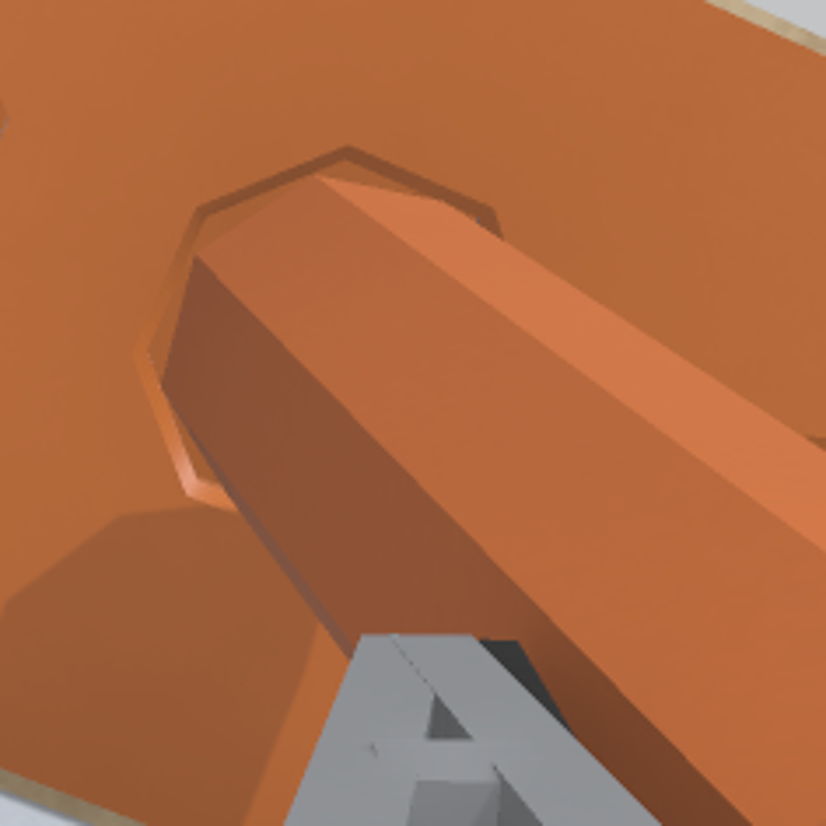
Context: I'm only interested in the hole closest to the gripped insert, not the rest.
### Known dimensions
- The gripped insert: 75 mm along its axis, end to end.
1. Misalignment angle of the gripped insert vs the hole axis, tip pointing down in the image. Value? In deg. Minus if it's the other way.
-4
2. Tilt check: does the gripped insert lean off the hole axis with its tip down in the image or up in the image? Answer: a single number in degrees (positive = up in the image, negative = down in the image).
4
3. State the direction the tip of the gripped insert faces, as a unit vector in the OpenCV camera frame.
[-0.15, -0.42, 0.90]
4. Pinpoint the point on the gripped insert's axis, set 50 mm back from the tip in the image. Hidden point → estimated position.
[678, 684]
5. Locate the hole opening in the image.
[336, 355]
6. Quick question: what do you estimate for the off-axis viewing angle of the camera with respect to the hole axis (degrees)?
14°
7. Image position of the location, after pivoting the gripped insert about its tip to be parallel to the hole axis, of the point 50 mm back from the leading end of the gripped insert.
[492, 611]
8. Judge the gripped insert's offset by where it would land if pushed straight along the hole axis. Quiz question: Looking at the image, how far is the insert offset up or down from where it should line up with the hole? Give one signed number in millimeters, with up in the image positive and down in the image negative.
+2.7 mm
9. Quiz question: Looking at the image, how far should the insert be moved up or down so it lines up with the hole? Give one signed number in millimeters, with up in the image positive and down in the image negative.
-2.7 mm
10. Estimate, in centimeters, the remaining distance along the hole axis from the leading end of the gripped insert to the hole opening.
Unclear from nearly end-on: about 0.50 to 2.10 cm. A look from the side would settle it.
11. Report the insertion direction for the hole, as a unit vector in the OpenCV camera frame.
[0.01, -0.36, 0.93]
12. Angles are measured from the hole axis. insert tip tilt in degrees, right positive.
-9
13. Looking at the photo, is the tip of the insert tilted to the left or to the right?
To the left.
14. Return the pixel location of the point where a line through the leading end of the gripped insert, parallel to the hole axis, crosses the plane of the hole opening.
[310, 314]
